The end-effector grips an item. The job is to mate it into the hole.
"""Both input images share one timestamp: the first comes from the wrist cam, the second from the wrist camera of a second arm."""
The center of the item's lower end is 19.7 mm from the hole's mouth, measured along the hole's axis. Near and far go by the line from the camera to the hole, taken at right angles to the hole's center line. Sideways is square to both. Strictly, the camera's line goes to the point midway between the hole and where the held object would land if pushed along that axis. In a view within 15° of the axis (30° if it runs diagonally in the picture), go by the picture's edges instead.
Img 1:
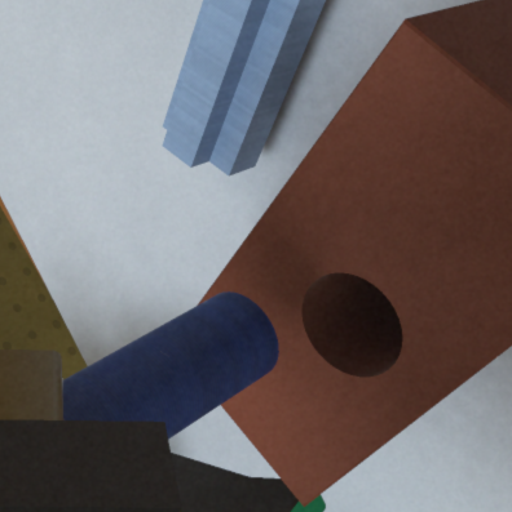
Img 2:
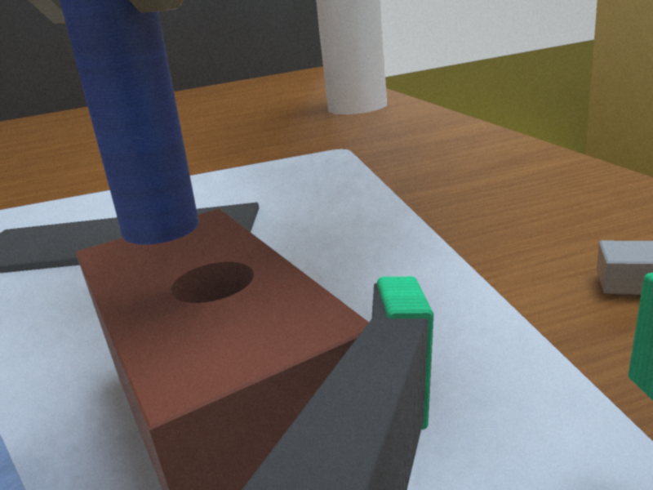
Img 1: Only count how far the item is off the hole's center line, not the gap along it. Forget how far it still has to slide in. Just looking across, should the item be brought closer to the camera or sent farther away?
closer
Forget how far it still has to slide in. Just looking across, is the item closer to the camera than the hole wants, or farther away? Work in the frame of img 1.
farther away
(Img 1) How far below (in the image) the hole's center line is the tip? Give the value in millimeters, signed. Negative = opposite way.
-8.6
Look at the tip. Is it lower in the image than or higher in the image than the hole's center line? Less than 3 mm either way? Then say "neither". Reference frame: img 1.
higher
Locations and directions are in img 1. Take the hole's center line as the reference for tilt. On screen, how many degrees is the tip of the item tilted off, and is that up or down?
2°, up
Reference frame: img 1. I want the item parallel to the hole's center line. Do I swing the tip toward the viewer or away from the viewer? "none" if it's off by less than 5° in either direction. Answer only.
none
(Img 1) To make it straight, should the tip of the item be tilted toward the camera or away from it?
The tip should be tilted 3° away from the camera.
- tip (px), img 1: [240, 334]
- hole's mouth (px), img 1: [349, 325]
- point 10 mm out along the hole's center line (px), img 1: [319, 343]
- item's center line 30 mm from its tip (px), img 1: [125, 404]
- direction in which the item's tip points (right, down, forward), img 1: [0.78, -0.35, 0.53]
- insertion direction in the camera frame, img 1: [0.78, -0.30, 0.56]
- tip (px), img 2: [160, 227]
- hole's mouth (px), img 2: [212, 281]
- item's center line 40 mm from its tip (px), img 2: [119, 43]
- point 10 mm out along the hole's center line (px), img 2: [204, 246]
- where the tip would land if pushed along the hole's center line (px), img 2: [180, 300]
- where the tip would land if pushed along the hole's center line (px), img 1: [303, 300]
